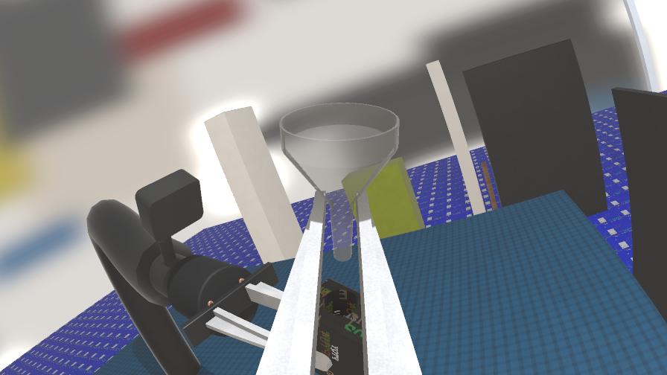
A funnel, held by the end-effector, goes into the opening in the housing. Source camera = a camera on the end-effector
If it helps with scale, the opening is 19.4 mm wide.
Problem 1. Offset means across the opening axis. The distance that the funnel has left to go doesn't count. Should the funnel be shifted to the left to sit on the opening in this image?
Yes

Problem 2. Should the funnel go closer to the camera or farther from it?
Farther

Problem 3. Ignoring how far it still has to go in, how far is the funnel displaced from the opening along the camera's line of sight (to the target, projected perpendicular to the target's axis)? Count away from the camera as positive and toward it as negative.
-1.4 mm

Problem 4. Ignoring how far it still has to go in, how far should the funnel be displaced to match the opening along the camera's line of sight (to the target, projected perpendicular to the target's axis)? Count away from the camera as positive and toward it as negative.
+1.4 mm
